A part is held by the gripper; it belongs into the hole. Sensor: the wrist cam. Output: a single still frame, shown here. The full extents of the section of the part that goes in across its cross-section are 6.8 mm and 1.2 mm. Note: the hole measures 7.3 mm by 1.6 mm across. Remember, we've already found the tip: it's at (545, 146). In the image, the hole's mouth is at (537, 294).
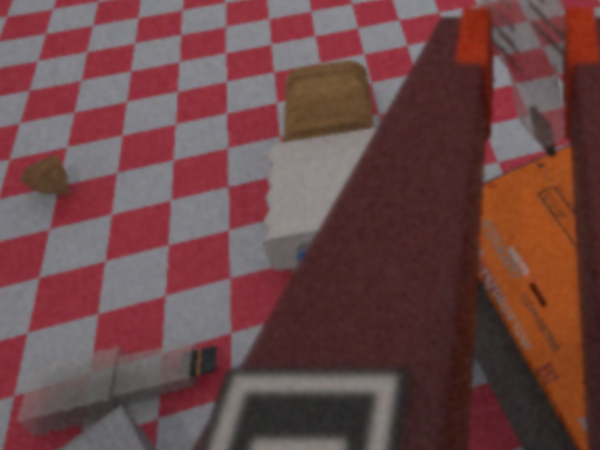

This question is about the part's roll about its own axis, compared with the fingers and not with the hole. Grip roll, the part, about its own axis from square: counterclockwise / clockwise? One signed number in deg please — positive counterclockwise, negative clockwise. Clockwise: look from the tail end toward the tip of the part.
29
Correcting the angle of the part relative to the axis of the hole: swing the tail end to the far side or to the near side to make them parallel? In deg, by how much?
near side, 1 degree
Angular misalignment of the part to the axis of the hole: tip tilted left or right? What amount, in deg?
right, 9 degrees
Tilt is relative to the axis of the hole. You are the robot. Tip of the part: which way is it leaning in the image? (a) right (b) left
a
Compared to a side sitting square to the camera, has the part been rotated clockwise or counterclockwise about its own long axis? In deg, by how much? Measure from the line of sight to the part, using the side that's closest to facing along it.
counterclockwise, 23 degrees
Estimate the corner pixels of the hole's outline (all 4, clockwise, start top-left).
(527, 284), (533, 281), (548, 304), (542, 307)
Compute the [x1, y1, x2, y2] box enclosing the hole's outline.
[527, 281, 548, 307]
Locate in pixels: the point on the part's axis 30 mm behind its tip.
(524, 30)
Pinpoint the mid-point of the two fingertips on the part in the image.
(528, 44)
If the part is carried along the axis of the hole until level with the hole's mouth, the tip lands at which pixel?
(538, 294)
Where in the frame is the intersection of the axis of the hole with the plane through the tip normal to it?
(545, 146)
